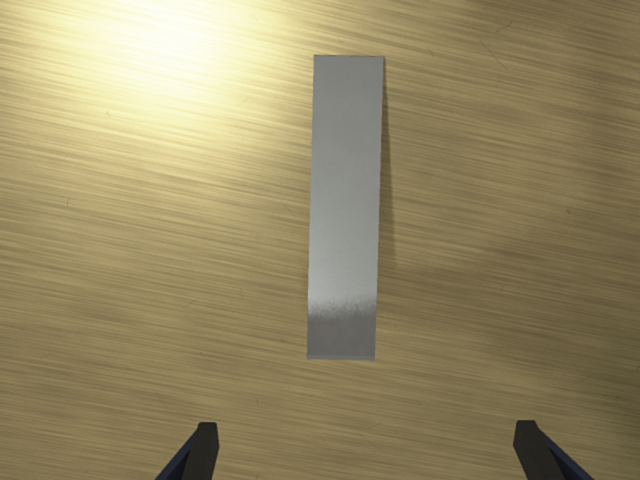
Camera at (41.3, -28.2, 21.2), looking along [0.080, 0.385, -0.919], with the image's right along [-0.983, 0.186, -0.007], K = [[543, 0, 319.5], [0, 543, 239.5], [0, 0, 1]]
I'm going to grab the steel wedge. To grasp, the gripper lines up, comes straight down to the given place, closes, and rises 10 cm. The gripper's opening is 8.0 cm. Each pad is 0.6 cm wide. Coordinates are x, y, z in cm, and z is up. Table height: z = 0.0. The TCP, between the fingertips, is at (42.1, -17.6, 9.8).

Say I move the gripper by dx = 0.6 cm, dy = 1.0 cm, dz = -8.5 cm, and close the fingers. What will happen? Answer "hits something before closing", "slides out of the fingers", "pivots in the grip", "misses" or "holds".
holds

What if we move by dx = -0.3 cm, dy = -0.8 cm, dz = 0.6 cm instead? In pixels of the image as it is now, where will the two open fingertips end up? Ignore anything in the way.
(216, 424) and (530, 422)
